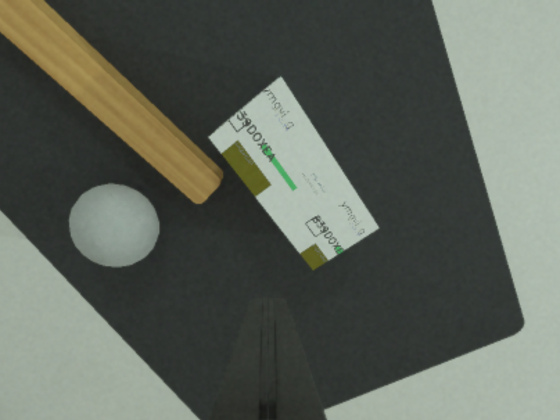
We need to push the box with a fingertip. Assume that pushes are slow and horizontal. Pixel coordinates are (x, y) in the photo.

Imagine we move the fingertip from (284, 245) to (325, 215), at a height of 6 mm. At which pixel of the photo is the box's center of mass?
(295, 174)

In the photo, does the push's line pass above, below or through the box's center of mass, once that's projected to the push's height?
Below it

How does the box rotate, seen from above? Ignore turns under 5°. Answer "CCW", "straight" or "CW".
CCW
